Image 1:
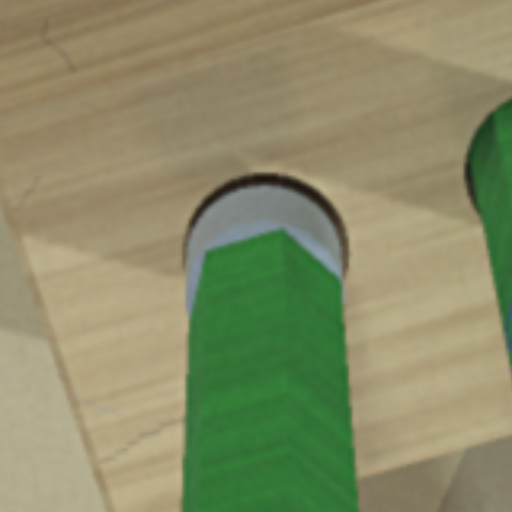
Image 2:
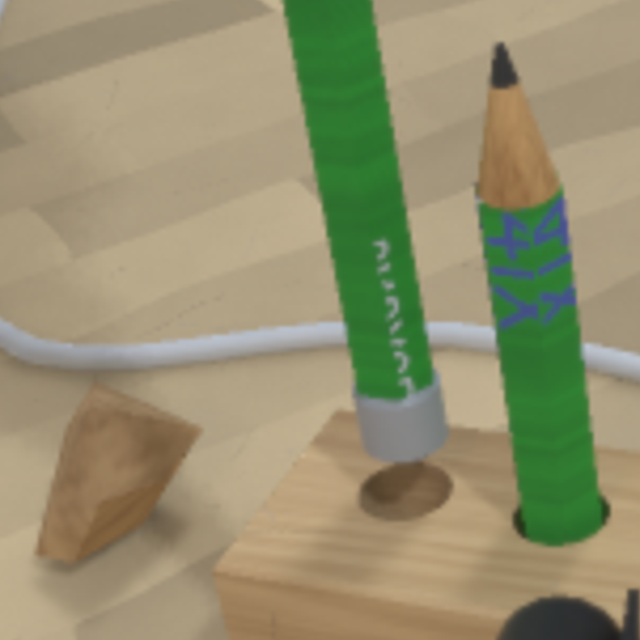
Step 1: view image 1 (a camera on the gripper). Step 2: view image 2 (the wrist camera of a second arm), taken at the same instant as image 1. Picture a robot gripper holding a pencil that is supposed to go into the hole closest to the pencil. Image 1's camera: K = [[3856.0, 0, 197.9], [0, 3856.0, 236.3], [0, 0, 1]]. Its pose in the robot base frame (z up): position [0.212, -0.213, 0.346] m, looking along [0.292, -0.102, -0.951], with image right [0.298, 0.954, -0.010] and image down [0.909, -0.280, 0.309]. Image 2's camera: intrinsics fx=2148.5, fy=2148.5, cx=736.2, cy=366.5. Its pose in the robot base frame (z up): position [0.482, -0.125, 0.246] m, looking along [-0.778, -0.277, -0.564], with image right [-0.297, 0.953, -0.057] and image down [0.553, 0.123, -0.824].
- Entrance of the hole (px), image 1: (266, 252)
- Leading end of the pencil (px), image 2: (406, 443)

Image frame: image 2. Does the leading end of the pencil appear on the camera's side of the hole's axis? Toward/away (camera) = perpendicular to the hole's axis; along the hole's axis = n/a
No
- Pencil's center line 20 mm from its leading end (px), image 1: (265, 352)
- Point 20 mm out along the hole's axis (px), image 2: (380, 358)
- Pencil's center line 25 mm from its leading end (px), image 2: (375, 271)

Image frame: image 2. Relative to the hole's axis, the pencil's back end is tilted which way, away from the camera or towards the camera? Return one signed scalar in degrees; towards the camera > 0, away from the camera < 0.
0
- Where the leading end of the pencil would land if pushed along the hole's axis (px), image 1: (263, 228)

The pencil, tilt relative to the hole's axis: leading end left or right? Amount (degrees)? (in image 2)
0 degrees
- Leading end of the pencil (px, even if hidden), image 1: (263, 255)
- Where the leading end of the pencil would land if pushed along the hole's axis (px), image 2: (413, 483)
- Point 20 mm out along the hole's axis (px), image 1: (267, 346)
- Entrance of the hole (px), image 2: (405, 491)

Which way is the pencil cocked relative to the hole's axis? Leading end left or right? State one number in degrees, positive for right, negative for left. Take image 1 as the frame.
0
